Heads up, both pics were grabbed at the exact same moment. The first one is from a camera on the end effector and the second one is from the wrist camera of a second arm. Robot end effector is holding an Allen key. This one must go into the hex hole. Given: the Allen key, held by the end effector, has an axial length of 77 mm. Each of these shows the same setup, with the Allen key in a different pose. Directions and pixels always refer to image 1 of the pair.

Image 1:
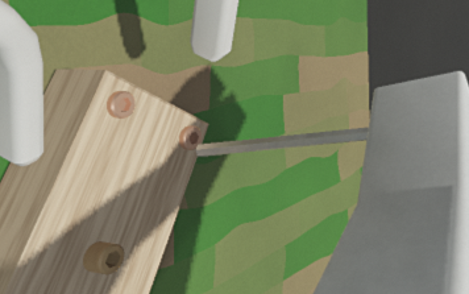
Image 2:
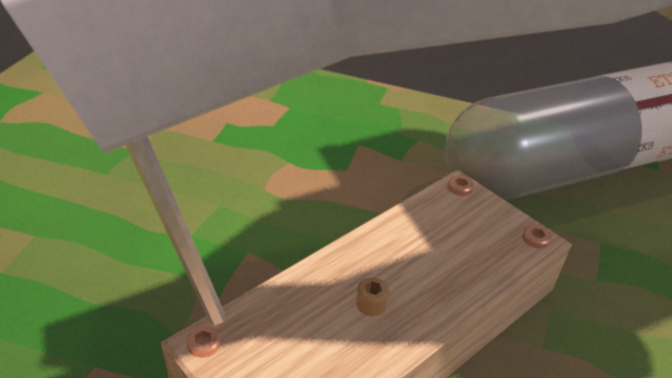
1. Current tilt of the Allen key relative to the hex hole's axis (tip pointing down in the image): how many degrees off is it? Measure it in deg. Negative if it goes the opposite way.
9
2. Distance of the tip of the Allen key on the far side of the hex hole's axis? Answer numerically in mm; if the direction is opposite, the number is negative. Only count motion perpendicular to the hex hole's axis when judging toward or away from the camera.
15.5
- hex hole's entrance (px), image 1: (113, 259)

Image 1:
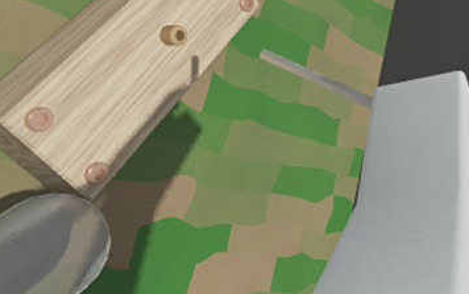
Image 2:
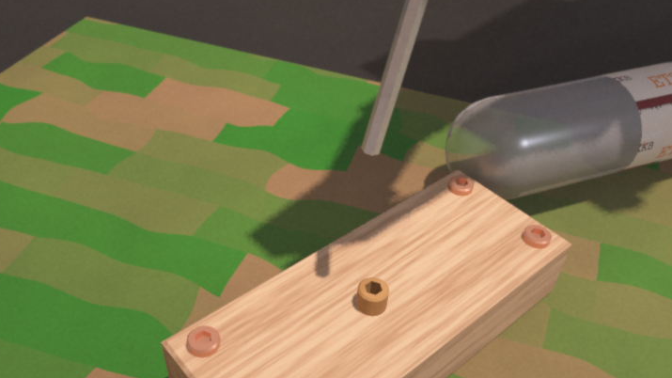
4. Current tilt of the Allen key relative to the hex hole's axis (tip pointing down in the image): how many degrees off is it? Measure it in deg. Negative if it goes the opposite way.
-13
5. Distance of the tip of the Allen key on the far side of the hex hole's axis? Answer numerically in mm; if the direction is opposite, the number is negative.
3.2
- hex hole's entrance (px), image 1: (179, 35)

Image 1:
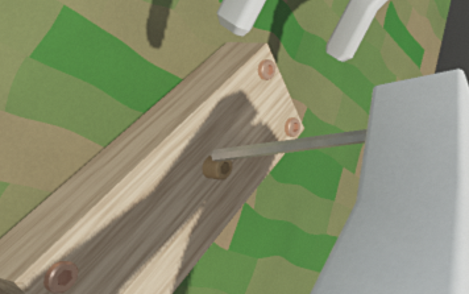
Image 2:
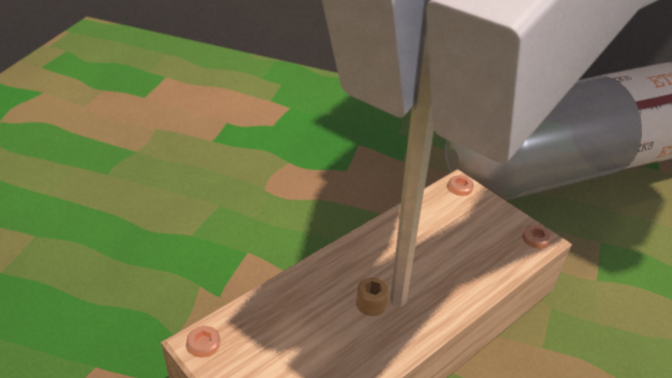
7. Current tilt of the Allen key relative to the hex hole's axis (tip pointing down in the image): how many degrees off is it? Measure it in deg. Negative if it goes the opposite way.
11
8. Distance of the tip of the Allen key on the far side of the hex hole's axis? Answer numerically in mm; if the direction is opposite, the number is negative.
-4.7
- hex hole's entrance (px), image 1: (225, 168)

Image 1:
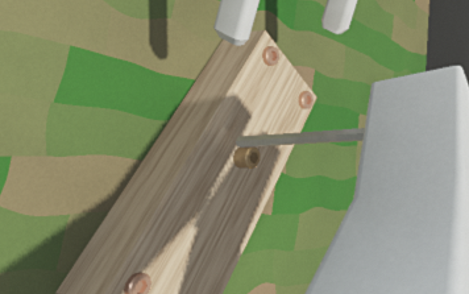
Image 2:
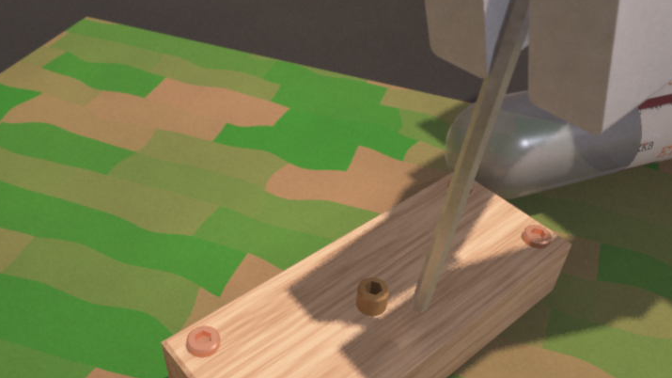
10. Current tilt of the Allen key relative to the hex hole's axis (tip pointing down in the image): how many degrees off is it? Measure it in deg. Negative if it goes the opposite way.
3
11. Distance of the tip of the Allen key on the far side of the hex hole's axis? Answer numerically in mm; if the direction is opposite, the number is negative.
-8.9
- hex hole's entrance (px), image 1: (254, 157)
